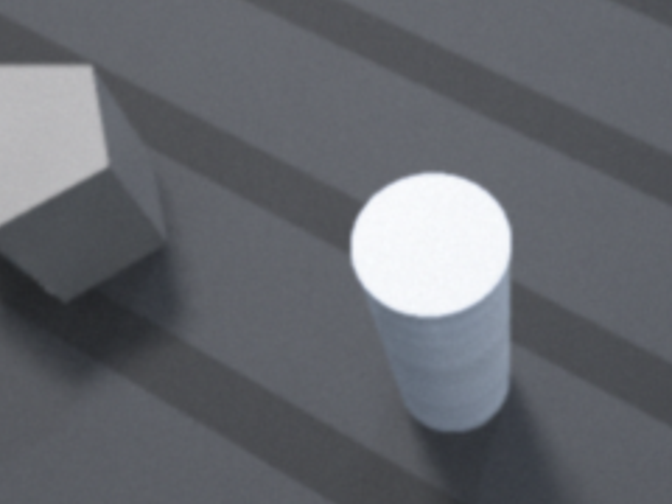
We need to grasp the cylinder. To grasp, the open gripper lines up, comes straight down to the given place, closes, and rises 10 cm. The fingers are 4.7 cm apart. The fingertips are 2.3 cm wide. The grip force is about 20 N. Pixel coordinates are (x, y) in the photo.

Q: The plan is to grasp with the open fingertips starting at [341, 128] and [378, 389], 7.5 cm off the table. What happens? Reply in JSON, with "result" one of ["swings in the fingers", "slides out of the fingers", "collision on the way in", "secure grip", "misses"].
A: {"result": "misses"}
